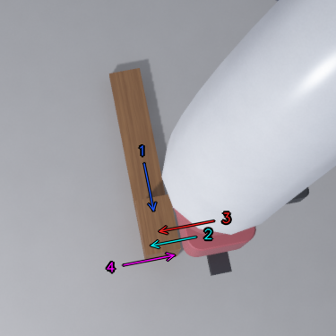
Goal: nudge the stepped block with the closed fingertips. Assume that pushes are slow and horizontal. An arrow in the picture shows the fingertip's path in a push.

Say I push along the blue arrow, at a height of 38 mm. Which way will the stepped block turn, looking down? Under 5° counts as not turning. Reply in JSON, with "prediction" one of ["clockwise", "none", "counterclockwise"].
{"prediction": "none"}
